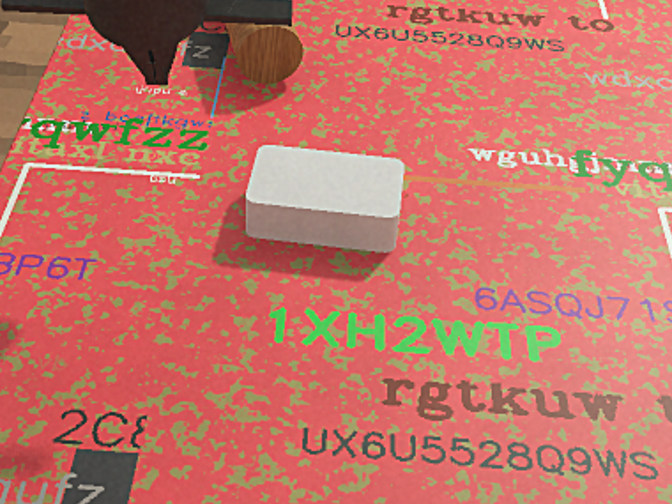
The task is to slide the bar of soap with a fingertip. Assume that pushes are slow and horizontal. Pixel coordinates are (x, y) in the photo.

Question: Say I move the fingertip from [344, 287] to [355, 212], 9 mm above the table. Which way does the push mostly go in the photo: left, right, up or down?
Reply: up

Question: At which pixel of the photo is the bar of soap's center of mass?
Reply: [325, 197]

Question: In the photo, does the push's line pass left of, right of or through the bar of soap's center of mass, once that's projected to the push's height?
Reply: Right of it

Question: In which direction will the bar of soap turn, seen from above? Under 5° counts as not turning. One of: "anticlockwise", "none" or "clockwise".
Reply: anticlockwise
